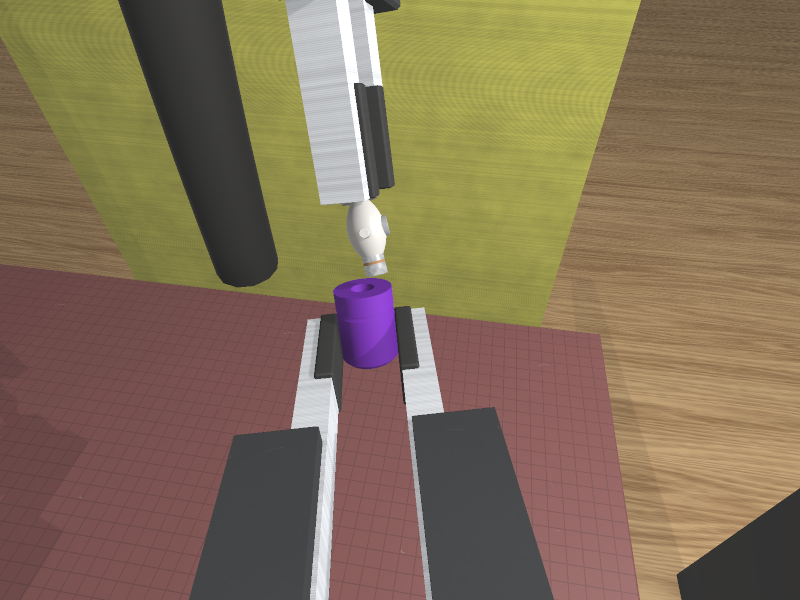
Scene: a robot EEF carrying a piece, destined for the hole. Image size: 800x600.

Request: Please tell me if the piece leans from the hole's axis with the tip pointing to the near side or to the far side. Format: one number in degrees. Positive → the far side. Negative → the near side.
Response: -15
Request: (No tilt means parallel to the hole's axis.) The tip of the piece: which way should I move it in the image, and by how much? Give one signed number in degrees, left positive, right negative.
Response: 7°
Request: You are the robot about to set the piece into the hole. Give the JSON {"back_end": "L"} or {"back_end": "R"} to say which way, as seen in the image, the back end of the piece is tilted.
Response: {"back_end": "L"}
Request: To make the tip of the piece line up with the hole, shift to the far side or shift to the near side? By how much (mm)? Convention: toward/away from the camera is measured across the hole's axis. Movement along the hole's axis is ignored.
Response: Far side, 5 mm
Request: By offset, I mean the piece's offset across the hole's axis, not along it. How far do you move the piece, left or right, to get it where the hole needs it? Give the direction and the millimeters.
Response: 5 mm left
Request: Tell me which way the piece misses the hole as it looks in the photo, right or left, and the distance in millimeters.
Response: Right, 5 millimeters
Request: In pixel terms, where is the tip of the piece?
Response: (377, 274)
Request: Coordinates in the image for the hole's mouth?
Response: (362, 287)
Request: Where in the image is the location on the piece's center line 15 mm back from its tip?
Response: (364, 224)
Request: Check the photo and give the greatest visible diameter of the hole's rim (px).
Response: 24 px
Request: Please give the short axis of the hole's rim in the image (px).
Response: 8 px
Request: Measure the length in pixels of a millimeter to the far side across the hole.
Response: 1.1
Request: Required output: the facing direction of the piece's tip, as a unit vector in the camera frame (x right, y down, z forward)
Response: [0.23, 0.97, 0.13]
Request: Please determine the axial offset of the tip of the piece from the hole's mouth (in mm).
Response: 5 mm
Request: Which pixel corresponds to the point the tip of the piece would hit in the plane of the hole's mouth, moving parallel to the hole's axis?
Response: (379, 291)
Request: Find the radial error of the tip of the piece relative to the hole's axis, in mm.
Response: 7 mm
